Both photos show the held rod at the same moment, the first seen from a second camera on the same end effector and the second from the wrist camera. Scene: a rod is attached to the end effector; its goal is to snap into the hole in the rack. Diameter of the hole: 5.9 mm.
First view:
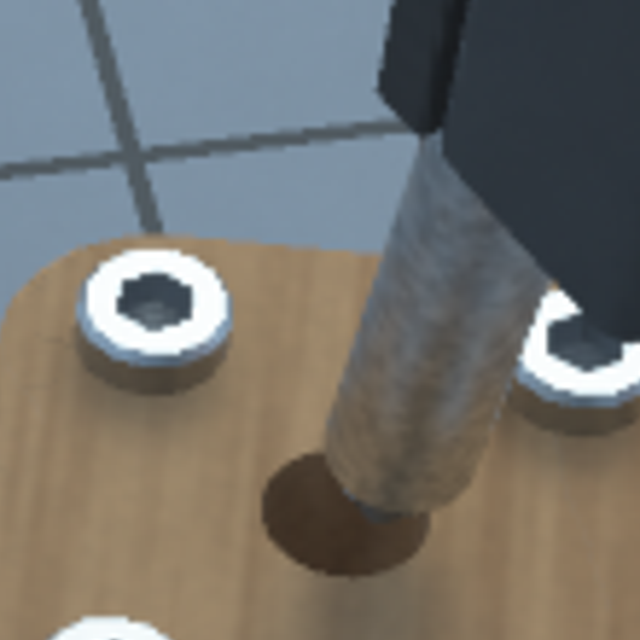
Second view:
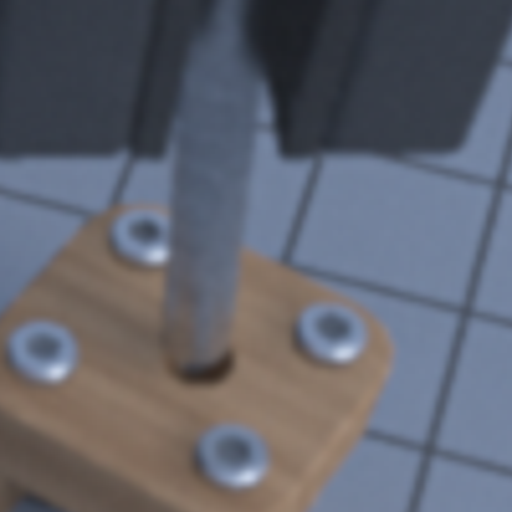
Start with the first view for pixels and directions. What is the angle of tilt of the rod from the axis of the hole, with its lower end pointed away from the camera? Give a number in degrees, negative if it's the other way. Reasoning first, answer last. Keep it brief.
Lower end at [378, 508]
10 mm back along its center line: [450, 312]
If it were straight, that would be at [424, 287]
The difference has a component of 18.9 px closer to the camera
At about 22.6 px/mm, that's 18.9 / 22.6 = 0.8 mm
Its tail end leans asin(0.8 / 10) = 5° that way, so its lower end points farther from the camera
Final answer: 5
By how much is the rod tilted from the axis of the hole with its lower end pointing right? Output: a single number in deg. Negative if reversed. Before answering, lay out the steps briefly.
Lower end at [378, 508]
10 mm back along its center line: [450, 312]
If it were straight, that would be at [424, 287]
The difference has a component of 30.2 px right
At about 30.99 px/mm, that's 30.2 / 30.99 = 1.0 mm
Its tail end leans asin(1.0 / 10) = 6° that way, so its lower end points left
Final answer: -6
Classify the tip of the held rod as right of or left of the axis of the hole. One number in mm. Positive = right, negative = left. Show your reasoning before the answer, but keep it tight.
Lower end at [378, 508], hole at [345, 512]
Gap along the axis ≈ 0.2 mm
Pushed straight in, it lands at [377, 513]
Its miss has a component of 31.6 px right
Scale that way ≈ 28.88 px/mm
Offset = 31.6 / 28.88 = 1.1 mm
Final answer: 1.1
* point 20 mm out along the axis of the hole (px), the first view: [438, 38]
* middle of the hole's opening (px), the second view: [198, 358]
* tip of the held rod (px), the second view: [192, 365]
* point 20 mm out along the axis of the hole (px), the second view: [256, 154]
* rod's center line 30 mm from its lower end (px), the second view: [224, 43]
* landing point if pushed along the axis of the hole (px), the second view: [191, 367]
